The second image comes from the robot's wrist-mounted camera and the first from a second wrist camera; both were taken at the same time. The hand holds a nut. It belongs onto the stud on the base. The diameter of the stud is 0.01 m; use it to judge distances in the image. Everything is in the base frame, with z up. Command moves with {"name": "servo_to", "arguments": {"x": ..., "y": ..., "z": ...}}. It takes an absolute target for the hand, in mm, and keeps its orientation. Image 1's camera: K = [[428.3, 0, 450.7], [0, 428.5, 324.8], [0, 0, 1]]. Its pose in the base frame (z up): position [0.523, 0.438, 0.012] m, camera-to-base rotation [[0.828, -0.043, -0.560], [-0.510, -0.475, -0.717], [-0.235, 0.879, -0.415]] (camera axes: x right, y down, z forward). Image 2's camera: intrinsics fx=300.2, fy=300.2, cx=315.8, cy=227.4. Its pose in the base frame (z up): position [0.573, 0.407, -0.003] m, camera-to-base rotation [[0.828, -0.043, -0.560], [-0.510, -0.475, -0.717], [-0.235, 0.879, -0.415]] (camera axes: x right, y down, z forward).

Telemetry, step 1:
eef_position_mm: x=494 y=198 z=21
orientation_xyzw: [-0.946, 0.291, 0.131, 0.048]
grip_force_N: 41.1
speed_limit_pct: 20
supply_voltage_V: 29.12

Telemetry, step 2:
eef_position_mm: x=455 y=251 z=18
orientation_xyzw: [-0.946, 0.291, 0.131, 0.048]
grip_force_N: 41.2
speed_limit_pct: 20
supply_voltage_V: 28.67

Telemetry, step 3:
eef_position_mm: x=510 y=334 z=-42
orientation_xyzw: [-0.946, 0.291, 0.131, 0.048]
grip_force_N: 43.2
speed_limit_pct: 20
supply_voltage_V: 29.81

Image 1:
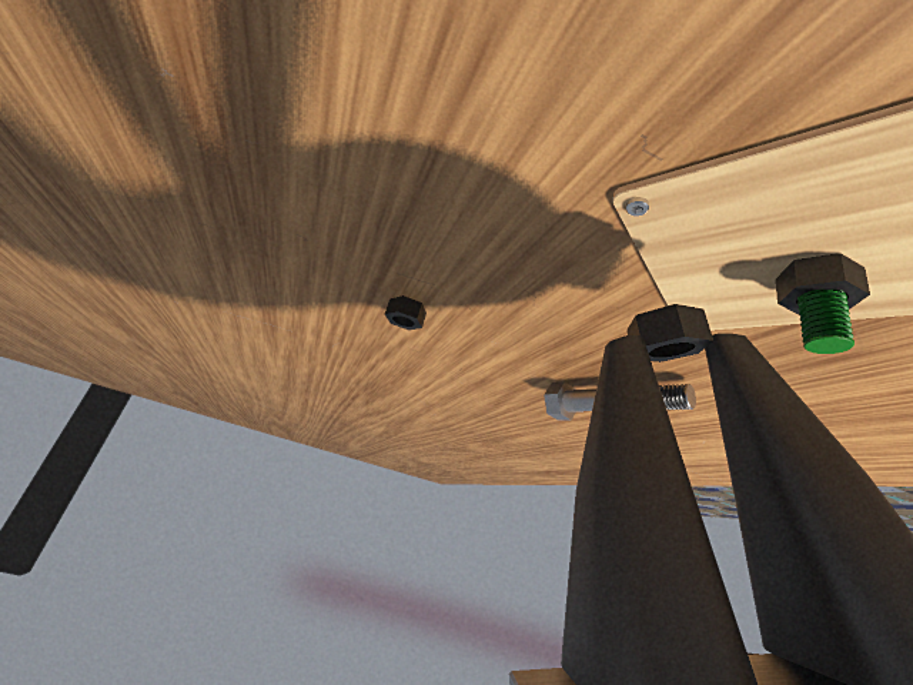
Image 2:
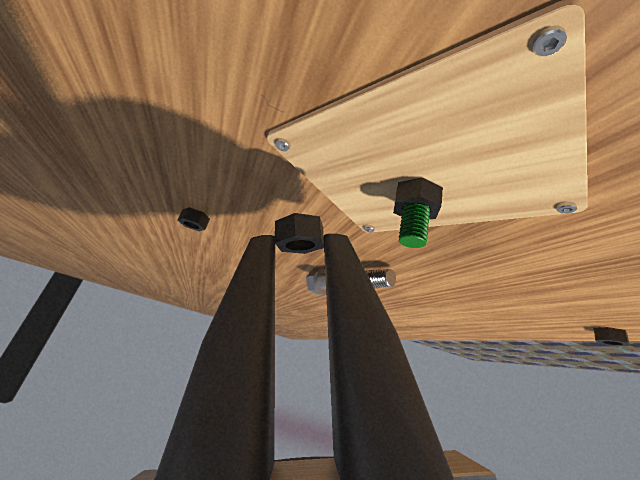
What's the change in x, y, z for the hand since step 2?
x=55 y=83 z=-60
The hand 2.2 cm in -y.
{"name": "servo_to", "arguments": {"x": 510, "y": 312, "z": -42}}
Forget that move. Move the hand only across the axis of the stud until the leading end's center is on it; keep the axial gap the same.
{"name": "servo_to", "arguments": {"x": 544, "y": 312, "z": -42}}
